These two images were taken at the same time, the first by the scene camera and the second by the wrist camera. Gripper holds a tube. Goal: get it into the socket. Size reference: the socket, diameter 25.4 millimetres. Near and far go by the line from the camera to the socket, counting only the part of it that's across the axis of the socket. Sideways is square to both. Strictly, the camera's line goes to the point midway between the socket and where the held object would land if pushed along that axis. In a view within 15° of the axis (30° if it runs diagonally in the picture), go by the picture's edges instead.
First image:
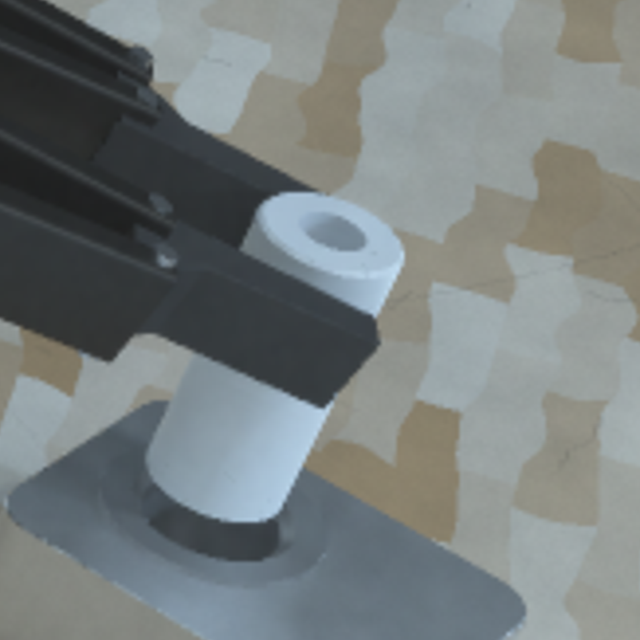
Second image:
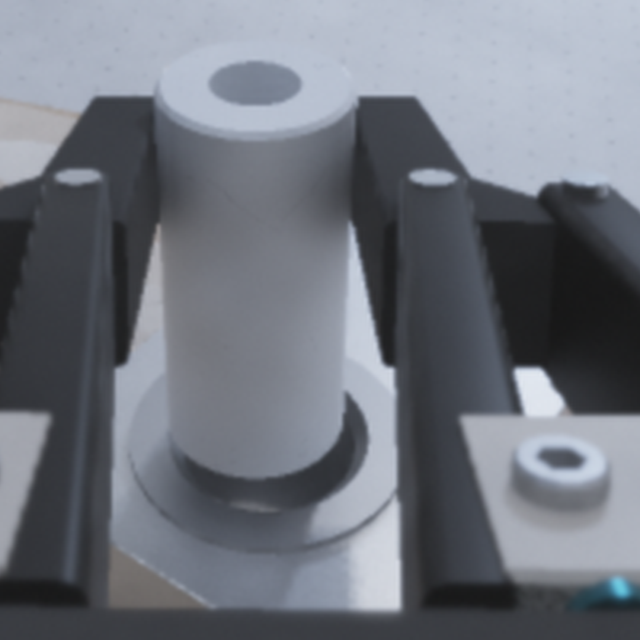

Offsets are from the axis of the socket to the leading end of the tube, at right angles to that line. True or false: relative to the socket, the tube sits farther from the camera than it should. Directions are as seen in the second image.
False
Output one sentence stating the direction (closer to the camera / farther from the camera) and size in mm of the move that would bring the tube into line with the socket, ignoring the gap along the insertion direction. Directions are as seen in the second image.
Move it 1.5 mm farther from the camera.
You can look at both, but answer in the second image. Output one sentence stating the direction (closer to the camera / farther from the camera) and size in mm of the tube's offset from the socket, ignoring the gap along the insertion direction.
The tube is 1.5 mm closer to the camera.
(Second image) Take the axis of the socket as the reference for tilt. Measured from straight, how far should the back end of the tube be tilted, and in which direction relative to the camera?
3°, toward the camera
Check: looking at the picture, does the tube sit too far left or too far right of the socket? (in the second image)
Too far left
